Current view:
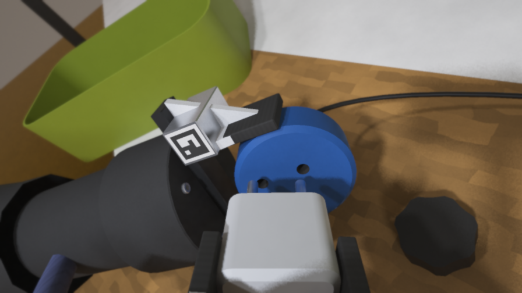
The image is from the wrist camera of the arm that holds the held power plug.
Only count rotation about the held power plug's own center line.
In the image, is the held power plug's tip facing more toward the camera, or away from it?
Away
